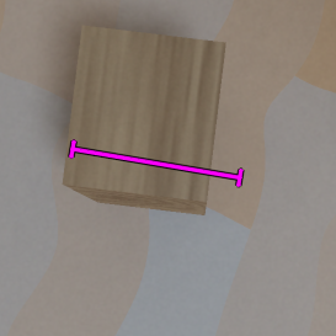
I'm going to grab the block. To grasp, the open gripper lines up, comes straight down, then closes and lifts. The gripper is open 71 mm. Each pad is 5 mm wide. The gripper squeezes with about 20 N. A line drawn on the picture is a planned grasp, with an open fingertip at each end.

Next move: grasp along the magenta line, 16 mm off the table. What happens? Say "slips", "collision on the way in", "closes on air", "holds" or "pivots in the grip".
holds
